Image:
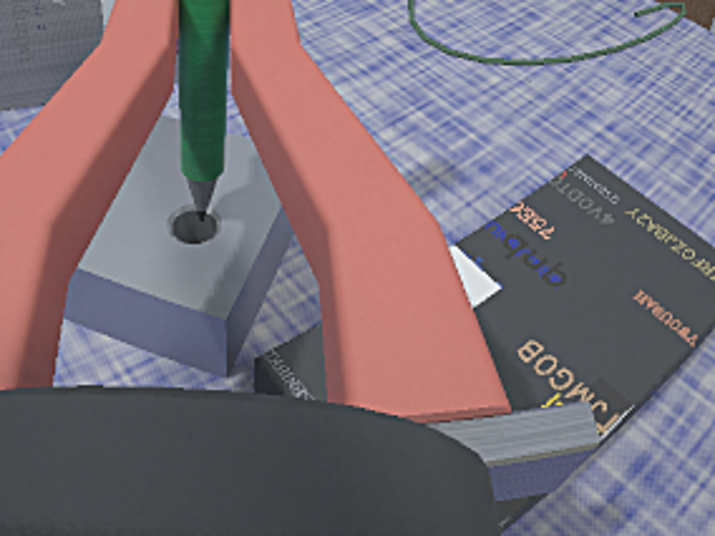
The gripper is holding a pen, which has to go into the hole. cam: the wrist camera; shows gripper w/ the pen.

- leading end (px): (201, 219)
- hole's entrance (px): (194, 223)
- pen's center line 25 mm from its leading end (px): (202, 139)

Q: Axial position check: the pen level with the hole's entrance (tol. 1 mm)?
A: yes
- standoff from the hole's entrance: 0.2 mm
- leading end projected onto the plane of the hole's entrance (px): (201, 220)
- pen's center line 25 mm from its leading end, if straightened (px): (198, 142)
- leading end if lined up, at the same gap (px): (194, 223)

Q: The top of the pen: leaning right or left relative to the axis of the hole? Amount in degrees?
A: 2° right

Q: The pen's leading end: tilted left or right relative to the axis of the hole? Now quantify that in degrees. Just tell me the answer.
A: 2° left

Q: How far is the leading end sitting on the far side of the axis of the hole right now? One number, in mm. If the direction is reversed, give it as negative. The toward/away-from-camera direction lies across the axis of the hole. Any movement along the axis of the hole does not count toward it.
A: 1.0

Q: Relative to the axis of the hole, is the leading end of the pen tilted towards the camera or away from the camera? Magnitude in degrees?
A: 1° towards

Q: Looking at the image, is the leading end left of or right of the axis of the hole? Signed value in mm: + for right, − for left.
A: 1.7

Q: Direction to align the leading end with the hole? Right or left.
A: left
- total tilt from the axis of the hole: 3°
